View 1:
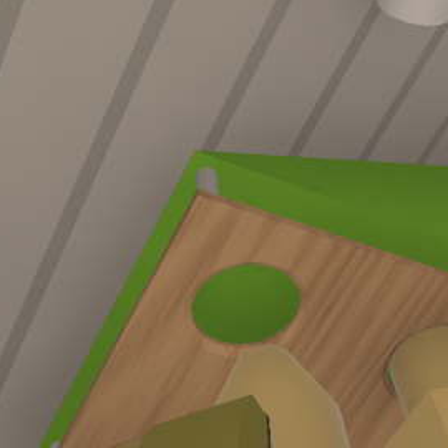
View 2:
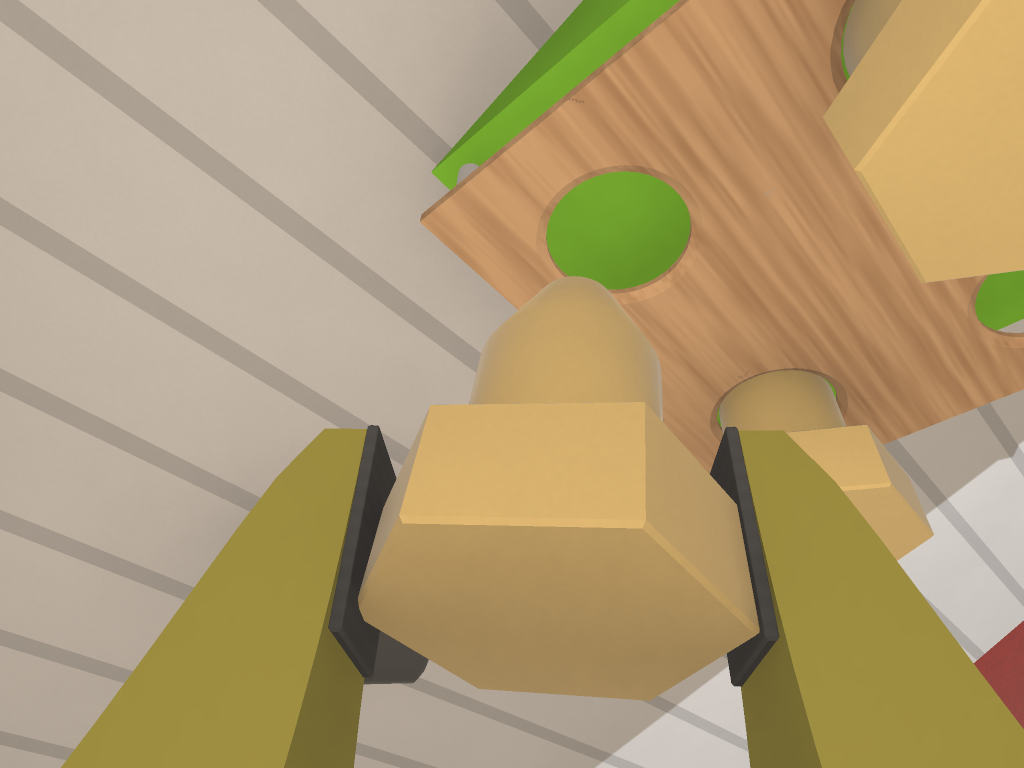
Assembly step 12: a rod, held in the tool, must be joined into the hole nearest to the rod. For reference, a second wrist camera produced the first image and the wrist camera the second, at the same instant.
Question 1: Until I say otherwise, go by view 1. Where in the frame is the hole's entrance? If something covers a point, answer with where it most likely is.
(246, 311)

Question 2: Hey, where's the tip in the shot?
(264, 368)

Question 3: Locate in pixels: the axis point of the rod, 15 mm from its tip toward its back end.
(274, 433)

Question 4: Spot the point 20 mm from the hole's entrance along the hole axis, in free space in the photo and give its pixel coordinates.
(257, 384)

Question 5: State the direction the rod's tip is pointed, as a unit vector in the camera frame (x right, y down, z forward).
[-0.09, -0.33, 0.94]

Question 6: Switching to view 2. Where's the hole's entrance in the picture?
(618, 241)

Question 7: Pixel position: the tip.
(575, 307)

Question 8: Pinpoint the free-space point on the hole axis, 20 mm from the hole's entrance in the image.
(626, 313)

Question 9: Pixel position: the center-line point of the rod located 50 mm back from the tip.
(544, 619)

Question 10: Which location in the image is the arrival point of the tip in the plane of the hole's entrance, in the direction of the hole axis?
(572, 218)

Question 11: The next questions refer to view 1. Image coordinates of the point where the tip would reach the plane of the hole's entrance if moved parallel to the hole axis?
(250, 280)

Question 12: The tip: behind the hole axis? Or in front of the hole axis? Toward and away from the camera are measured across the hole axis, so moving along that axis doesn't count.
in front

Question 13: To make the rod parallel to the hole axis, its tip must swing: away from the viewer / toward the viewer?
toward

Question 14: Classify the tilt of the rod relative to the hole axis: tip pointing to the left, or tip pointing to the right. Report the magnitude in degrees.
right, 1 degree

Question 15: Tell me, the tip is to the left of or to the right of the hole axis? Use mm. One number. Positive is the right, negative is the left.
+2.0
